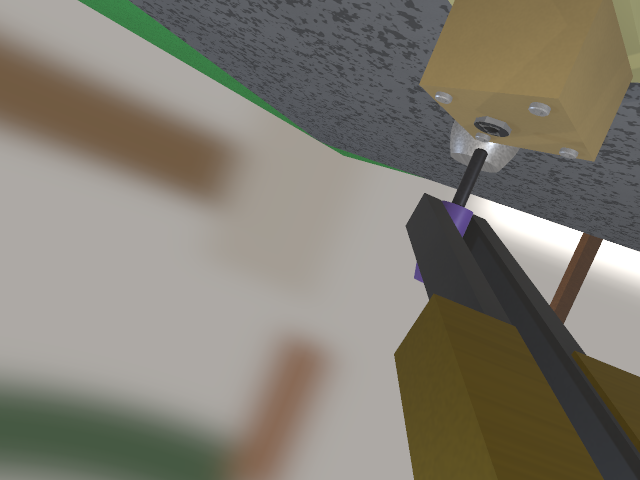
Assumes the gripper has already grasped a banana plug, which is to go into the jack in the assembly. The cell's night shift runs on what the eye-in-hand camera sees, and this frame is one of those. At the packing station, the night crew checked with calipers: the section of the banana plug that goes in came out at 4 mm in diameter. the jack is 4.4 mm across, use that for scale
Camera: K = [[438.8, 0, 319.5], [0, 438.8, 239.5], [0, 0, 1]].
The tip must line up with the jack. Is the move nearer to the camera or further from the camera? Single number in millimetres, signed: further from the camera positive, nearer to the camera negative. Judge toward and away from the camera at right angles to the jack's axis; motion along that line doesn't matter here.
0

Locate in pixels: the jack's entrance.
(491, 129)

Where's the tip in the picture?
(482, 150)

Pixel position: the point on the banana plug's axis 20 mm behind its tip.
(454, 213)

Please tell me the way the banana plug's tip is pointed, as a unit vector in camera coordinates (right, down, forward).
[0.39, -0.92, -0.07]

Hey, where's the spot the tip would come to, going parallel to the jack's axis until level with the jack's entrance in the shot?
(491, 129)
